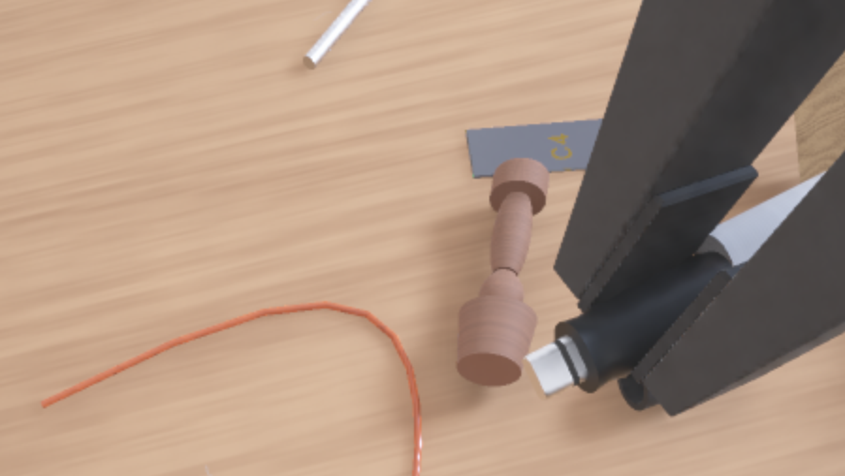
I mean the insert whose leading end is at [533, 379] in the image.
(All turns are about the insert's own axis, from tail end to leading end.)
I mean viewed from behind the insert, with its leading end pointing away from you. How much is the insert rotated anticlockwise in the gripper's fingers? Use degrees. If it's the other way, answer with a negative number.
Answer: 23.2

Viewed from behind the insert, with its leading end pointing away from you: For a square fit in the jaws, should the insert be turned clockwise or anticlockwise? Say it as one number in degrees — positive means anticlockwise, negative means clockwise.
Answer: -23.2

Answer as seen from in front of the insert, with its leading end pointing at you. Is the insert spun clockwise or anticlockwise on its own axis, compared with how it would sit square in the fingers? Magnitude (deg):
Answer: clockwise, 23.2°
